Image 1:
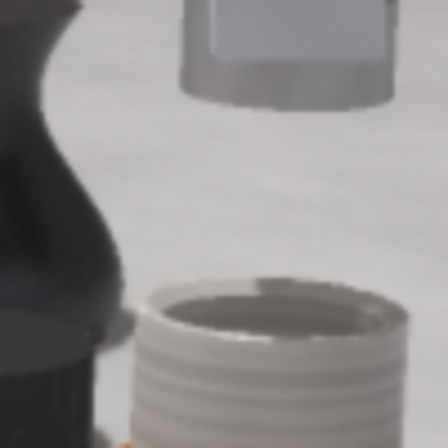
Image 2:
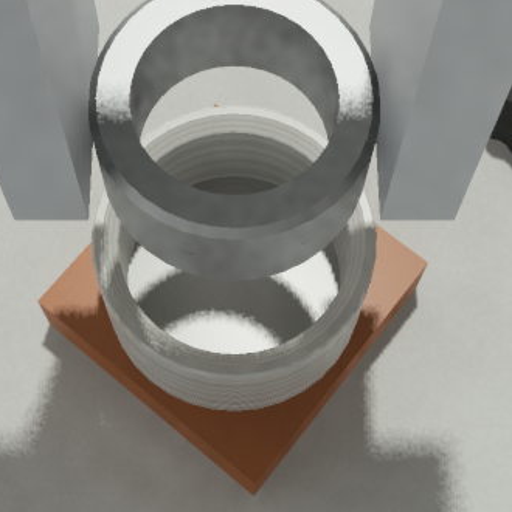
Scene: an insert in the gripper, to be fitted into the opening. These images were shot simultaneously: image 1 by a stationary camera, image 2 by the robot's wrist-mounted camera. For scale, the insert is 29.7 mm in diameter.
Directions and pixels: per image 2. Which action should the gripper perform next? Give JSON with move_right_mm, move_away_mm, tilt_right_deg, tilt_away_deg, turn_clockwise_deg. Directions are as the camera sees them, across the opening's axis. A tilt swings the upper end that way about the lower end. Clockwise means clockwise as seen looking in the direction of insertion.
{"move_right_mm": 0.0, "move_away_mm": 0.2, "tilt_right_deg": 0, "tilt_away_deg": 0, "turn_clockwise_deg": 0}
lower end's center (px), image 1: [286, 91]
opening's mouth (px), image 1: [273, 307]
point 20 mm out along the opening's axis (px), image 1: [281, 165]
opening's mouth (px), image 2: [234, 234]
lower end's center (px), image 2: [234, 151]
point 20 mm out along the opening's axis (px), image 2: [234, 182]
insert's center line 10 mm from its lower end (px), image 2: [234, 115]
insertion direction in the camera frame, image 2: [0.00, 0.42, 0.91]
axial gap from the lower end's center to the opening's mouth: 30 mm
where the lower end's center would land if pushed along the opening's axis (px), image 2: [234, 235]
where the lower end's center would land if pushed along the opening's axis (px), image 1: [274, 307]
